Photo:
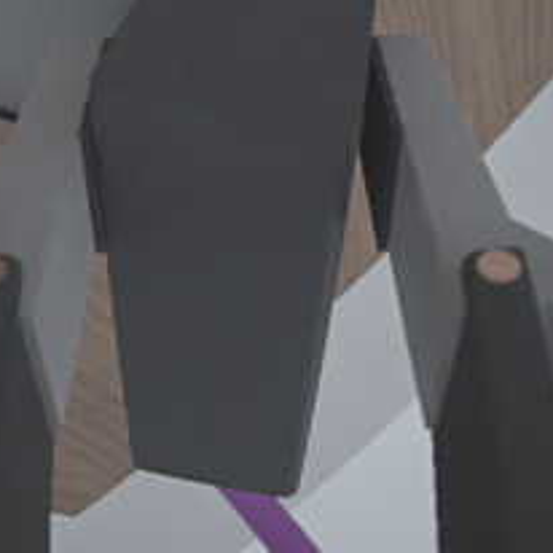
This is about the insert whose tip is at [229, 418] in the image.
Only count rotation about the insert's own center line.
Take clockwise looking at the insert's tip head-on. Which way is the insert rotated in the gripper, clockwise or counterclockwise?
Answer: Counterclockwise
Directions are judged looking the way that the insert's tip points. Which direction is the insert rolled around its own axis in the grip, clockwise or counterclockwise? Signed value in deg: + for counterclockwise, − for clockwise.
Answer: -11.6
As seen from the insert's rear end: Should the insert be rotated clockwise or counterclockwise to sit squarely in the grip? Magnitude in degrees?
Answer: 11.6° counterclockwise
